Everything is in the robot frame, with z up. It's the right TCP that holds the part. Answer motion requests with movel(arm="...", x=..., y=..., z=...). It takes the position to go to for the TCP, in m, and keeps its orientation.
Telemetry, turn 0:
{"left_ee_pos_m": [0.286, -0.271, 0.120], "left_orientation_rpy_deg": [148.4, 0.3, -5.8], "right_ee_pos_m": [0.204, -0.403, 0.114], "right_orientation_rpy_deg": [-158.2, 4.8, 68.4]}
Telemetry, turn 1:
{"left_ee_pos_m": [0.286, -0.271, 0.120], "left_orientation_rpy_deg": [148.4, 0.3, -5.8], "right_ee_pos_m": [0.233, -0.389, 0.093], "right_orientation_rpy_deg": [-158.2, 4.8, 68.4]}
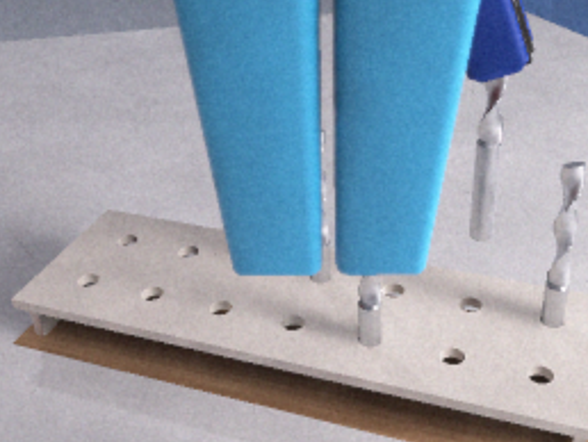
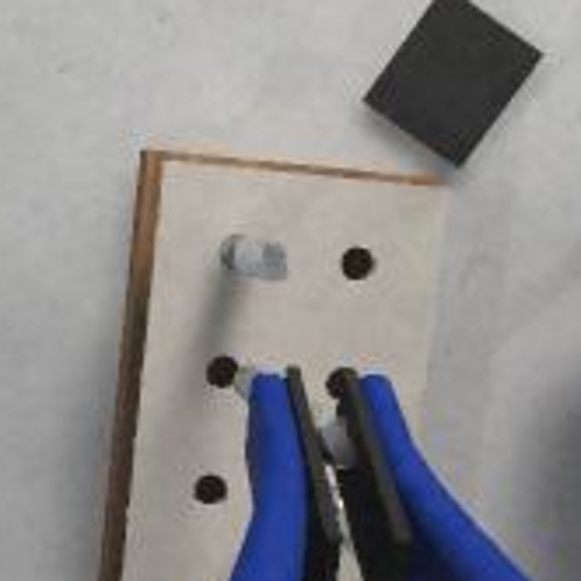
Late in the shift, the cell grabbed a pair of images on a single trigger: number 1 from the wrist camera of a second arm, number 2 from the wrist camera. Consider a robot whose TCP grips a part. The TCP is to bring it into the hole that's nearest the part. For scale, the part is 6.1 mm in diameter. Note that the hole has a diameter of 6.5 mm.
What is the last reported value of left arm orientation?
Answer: [148.4, 0.3, -5.8]
